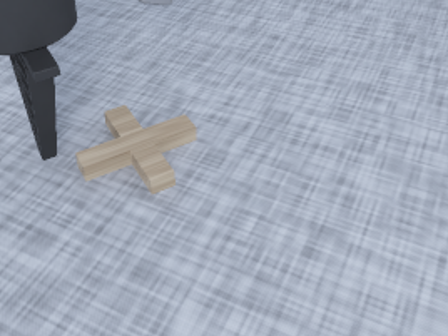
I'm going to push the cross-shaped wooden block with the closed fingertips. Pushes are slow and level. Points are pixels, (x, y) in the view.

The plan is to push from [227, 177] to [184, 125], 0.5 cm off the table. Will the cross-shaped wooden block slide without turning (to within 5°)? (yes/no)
no
